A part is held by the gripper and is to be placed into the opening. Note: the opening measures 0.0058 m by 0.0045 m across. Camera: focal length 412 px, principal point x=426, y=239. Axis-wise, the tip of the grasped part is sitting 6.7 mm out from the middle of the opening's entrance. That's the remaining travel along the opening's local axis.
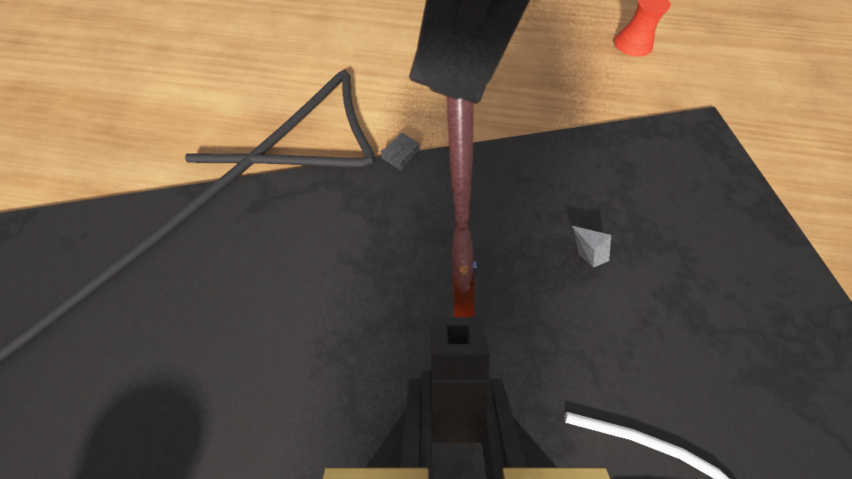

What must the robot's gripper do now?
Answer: Tilt the part's back end 3° to the right, pivoting on its tip. Turn it 2° anticlockwise, as seen from its back end. Shift the part 0.0008 m to the left and 0.0010 m further from the camera. Then guide it straight in.
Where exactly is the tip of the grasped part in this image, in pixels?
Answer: x=463, y=309
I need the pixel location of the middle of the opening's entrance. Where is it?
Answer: x=458, y=334
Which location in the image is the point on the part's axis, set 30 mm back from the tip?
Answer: x=460, y=153
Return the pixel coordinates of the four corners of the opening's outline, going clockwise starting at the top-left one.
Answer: x=446, y=325, x=468, y=325, x=471, y=343, x=448, y=343
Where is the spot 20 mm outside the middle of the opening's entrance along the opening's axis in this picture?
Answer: x=462, y=244
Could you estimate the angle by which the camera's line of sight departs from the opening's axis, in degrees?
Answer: 52°
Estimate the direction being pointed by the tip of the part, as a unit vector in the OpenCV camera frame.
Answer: [0.05, 0.91, 0.41]
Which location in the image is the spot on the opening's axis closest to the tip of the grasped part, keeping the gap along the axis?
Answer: x=459, y=306
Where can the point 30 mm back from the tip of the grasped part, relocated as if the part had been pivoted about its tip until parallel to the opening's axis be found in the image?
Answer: x=470, y=153
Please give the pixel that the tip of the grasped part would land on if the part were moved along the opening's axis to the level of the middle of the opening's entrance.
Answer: x=462, y=337
